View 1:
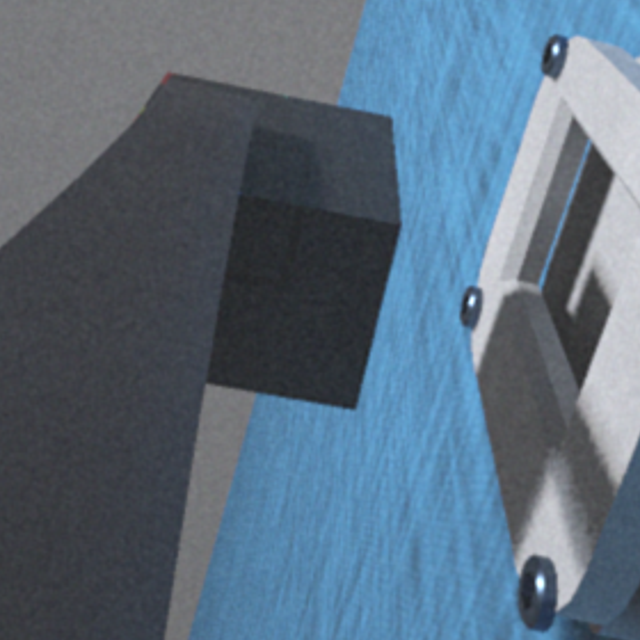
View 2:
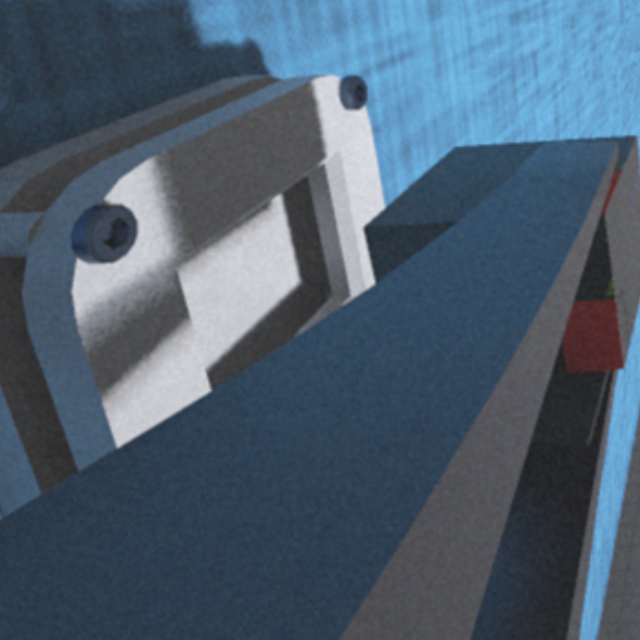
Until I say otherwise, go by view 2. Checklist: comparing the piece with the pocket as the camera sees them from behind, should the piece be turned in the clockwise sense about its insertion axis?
No
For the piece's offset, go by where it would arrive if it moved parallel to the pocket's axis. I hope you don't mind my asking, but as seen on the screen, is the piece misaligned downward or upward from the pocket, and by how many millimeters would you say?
Upward, 5.0 mm
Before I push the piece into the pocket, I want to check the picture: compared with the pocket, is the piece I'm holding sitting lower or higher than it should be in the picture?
higher
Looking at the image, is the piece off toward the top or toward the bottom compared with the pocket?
It's off toward the top of the image.
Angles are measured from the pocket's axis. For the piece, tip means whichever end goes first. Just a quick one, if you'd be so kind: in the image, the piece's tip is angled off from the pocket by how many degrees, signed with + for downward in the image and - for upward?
+3°
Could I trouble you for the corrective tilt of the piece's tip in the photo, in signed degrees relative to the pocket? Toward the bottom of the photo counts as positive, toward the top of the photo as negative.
-3°
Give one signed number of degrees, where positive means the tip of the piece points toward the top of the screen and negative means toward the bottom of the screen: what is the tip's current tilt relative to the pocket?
-3
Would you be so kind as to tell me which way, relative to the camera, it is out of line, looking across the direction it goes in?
Toward the camera
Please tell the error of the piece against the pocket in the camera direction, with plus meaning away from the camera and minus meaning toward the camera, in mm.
-2.3 mm
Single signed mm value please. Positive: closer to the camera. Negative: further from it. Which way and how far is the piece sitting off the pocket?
2.3
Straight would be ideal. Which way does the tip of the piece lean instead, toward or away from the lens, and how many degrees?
Away from the lens, 2°
